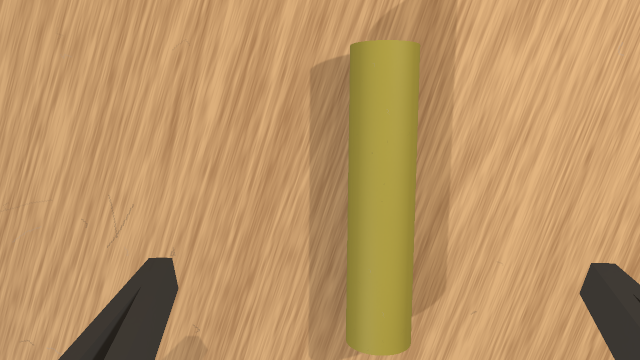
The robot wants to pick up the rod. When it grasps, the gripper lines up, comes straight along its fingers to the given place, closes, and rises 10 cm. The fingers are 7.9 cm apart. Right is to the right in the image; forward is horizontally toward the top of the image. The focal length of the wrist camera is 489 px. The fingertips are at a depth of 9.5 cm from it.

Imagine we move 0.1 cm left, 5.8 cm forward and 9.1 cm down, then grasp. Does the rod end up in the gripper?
No.

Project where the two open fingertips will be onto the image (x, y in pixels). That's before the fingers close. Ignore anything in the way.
(244, 42) and (462, 43)

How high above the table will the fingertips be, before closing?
2.2 cm
